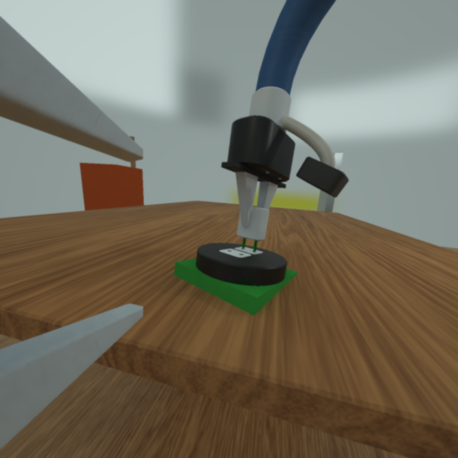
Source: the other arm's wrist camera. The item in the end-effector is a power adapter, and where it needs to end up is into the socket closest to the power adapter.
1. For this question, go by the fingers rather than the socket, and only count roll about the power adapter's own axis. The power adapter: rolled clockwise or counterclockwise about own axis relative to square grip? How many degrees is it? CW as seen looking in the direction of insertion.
Can't tell exactly from this view: probably between 17 degrees clockwise and 12 degrees counterclockwise. I'd look again from closer, or from another side.

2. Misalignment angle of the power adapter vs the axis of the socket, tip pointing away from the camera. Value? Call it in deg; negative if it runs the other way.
0

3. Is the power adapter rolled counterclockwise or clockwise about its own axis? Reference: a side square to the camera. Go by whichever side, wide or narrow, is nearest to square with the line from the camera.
Clockwise

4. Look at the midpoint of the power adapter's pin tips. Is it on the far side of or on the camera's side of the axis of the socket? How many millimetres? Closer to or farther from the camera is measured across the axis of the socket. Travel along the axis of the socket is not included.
Can't tell exactly from this view: probably between 7.0 mm to the camera's side and 22.0 mm to the far side. A closer look or another angle would help.

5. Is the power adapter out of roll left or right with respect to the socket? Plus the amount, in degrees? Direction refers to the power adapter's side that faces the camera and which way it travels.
Hard to tell from this view: somewhere between 8 degrees left and 21 degrees right. I'd look again from closer, or from another side.

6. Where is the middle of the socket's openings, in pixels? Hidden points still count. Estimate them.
[248, 250]

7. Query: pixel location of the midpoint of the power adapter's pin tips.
[248, 249]

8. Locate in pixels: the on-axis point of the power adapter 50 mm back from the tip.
[254, 214]

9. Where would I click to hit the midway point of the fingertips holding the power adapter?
[251, 227]

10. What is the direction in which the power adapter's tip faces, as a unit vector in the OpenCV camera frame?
[-0.14, 0.98, 0.12]

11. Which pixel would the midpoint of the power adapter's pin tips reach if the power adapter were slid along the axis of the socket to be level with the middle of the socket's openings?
[248, 250]

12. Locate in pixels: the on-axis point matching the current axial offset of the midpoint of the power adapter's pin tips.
[248, 249]
